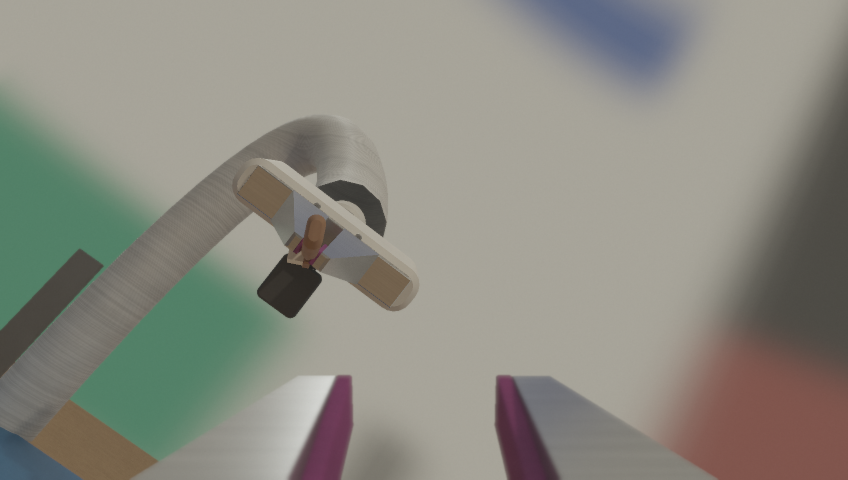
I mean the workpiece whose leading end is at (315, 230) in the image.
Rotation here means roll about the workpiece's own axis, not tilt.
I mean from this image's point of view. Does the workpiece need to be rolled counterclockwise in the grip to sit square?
No

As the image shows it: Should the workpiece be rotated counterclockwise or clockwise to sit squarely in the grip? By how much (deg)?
26 degrees clockwise

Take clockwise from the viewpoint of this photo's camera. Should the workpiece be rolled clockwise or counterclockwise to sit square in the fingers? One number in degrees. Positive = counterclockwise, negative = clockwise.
-26
